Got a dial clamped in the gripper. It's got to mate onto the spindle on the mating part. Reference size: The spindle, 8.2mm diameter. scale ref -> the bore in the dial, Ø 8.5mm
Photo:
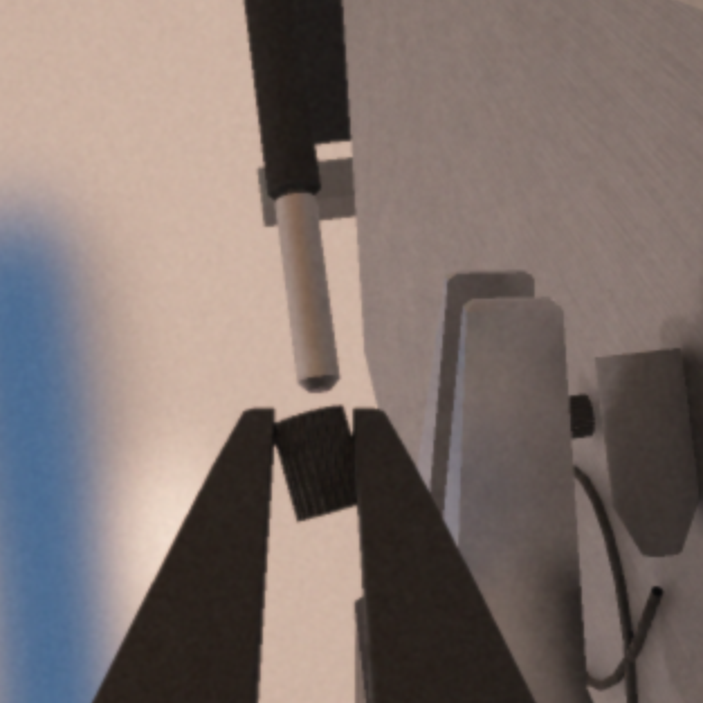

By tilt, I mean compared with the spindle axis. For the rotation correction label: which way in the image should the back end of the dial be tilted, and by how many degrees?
Left, 9°

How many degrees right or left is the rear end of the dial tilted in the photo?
9° right.

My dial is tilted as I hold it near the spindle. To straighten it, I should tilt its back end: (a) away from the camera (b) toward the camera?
b

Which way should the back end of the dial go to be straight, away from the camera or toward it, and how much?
Toward the camera, 4 degrees.

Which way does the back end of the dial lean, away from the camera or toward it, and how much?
Away from the camera, 4 degrees.

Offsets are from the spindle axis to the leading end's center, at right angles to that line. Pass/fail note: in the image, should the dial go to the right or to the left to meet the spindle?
To the right
